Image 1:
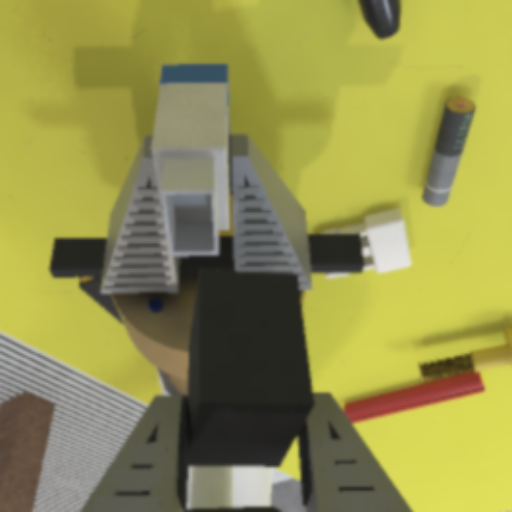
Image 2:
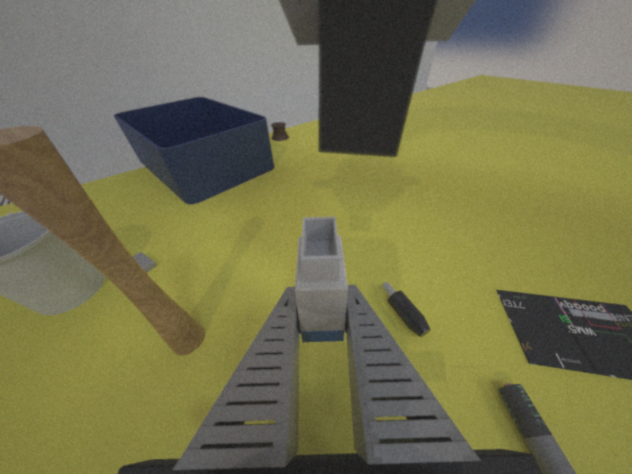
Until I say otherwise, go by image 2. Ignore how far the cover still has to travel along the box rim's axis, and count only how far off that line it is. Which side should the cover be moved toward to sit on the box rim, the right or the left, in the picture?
left
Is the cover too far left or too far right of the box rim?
right
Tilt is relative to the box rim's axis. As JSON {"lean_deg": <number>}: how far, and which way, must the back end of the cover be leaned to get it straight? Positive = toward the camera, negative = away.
{"lean_deg": -3}
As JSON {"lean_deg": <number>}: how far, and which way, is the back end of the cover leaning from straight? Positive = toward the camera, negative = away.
{"lean_deg": 3}
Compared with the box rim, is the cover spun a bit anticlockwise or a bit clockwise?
clockwise
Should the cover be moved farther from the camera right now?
No
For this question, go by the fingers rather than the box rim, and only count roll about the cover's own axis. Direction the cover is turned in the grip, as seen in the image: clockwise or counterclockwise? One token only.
clockwise
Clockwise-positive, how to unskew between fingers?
-9°
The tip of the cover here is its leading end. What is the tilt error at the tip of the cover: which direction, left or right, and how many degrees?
Left, 2°
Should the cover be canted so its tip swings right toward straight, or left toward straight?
Right
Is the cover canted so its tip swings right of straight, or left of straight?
Left
